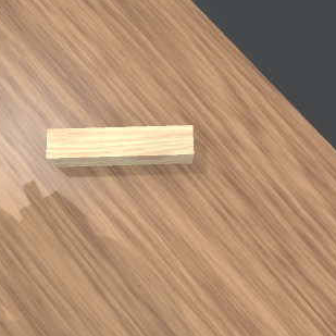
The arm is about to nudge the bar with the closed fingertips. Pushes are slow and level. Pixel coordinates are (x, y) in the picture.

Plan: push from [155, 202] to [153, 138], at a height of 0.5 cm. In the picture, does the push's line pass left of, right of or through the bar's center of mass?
Right of it

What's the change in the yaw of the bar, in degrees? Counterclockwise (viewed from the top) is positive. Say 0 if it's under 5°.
35
